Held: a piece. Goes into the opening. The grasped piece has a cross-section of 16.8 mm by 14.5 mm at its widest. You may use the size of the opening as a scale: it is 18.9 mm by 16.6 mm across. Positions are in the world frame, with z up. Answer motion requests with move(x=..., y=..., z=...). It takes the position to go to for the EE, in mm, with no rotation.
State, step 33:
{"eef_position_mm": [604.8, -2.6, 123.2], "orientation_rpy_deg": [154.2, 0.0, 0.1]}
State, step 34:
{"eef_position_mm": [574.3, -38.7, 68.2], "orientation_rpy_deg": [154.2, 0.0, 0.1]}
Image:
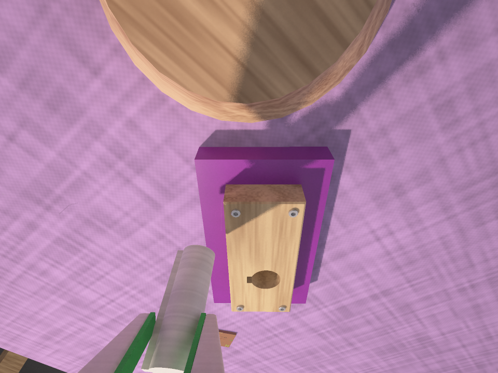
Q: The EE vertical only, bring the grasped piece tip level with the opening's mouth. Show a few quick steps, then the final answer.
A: Now at [574.3, -38.7, 68.2]
Move by [0.0, 0.0, -11.3]
x: 574.3 + 0.0 = 574.3
y: -38.7 + 0.0 = -38.7
z: 68.2 - 11.3 = 56.9
Answer: move(x=574.3, y=-38.7, z=56.9)
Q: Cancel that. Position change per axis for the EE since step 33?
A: [-30.5, -36.1, -55.0]
